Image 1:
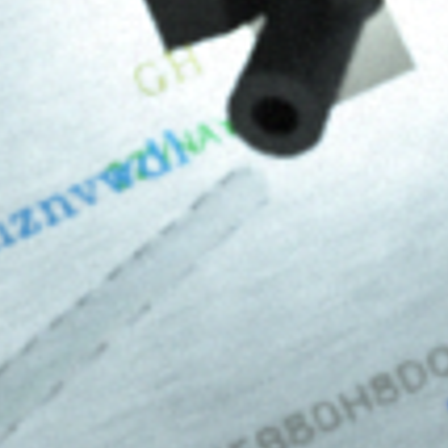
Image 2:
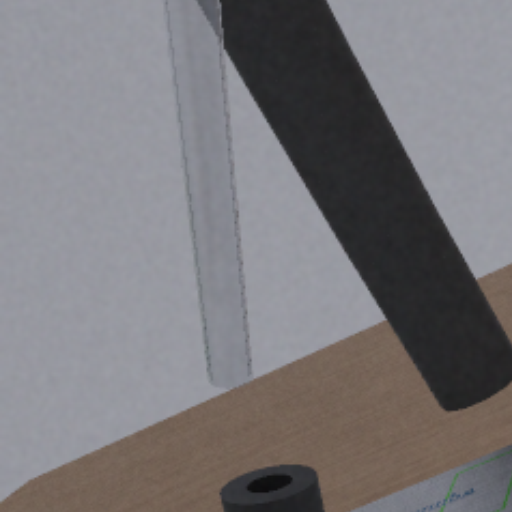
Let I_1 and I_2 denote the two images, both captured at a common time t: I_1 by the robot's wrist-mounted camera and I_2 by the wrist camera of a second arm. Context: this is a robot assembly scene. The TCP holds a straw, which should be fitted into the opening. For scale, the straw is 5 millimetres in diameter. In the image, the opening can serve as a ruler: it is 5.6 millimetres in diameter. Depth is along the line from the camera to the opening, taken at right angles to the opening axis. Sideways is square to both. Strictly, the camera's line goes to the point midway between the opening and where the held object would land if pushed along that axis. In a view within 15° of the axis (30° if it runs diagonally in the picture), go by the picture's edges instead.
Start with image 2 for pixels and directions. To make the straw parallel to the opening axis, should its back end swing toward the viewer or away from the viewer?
Away
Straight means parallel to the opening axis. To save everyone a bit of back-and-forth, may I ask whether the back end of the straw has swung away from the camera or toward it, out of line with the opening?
Toward
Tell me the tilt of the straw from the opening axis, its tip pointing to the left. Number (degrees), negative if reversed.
5
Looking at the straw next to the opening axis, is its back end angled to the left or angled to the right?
Right
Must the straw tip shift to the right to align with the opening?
Yes
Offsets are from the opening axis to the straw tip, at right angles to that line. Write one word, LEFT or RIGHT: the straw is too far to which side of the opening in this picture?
LEFT
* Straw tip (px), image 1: (249, 185)
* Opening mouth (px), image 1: (275, 116)
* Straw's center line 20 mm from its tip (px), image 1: (141, 281)
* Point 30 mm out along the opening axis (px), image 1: (205, 287)
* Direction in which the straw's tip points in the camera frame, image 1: [0.39, -0.40, 0.83]
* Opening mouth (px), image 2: (269, 483)
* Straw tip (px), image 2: (230, 377)
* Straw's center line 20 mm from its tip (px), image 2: (215, 229)
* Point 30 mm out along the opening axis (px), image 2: (220, 258)
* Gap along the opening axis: 15 mm
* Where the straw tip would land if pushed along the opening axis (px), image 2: (254, 487)
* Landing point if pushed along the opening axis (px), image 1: (282, 105)
